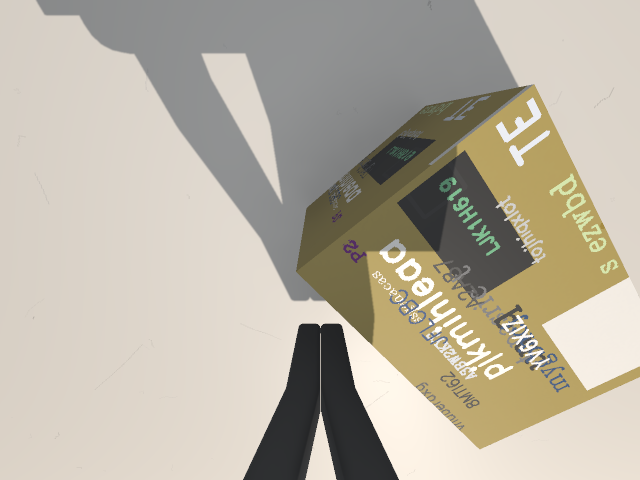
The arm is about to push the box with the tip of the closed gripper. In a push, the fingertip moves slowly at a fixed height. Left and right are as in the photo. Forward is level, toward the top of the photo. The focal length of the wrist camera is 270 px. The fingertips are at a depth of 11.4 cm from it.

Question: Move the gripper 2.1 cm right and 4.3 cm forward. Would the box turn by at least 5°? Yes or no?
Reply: Yes

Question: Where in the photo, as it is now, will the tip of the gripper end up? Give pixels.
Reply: (378, 244)
